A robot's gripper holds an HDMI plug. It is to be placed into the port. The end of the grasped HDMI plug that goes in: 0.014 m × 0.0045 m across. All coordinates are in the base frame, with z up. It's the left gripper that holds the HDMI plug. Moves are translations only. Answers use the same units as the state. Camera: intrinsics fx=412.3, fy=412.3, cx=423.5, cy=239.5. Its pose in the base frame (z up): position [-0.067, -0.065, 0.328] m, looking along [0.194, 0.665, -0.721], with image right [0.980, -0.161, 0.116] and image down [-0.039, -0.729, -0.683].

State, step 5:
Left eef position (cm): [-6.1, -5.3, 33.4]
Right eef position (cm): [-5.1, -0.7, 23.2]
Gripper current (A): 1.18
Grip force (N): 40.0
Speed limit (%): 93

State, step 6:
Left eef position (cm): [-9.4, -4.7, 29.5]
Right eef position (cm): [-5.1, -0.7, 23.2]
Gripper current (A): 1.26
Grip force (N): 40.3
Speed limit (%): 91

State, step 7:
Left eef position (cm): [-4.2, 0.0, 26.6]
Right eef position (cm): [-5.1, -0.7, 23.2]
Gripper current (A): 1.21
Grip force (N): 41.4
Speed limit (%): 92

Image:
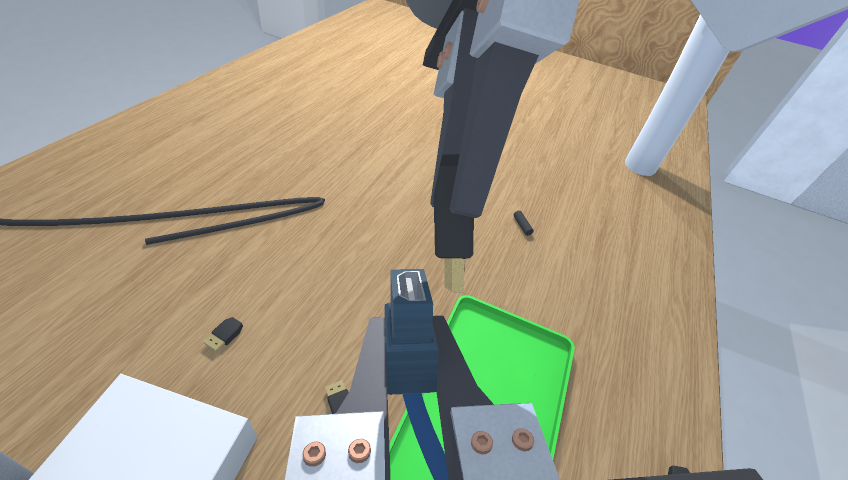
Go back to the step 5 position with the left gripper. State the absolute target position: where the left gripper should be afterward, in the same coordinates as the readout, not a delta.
[-6.1, -5.3, 33.4]
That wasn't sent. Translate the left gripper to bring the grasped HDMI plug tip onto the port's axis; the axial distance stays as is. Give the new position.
[-5.3, 0.0, 26.6]
